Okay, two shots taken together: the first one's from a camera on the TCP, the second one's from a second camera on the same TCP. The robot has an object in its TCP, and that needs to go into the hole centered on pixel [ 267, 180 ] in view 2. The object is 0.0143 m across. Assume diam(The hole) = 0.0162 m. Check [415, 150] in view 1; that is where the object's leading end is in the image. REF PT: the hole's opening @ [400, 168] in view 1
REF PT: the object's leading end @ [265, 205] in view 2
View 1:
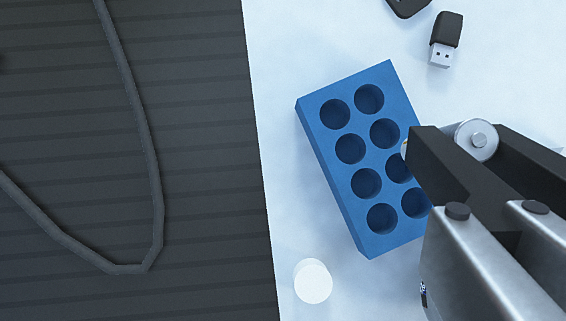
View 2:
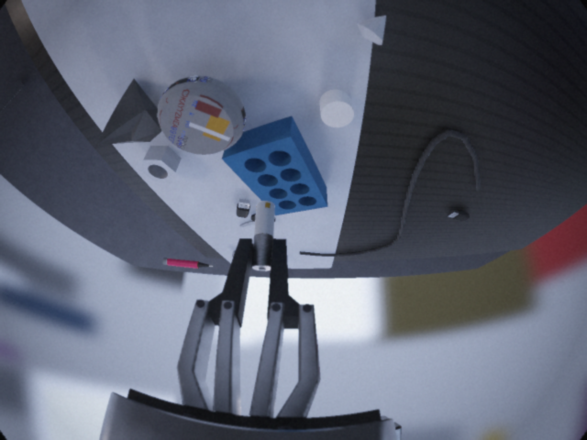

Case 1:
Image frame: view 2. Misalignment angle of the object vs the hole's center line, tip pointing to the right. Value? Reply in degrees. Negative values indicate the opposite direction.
-2
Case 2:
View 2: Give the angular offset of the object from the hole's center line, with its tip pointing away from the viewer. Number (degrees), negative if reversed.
+1
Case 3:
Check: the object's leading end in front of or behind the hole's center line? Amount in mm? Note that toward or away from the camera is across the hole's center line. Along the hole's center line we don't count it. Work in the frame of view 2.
Behind, 7 mm
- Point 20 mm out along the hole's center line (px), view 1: [417, 166]
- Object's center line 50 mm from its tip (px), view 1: [477, 140]
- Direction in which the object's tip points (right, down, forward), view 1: [0.01, 0.04, 1.00]
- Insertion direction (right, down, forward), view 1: [-0.03, 0.05, 1.00]
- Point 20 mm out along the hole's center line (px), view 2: [265, 202]
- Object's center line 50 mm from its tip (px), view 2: [262, 268]
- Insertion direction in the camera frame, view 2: [0.03, -0.89, 0.46]
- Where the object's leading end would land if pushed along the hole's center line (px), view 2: [267, 186]
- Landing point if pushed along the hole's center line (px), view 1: [400, 153]
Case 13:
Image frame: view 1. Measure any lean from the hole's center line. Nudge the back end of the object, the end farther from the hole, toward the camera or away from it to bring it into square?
Away from it
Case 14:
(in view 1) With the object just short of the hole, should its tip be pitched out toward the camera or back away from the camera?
Out toward the camera
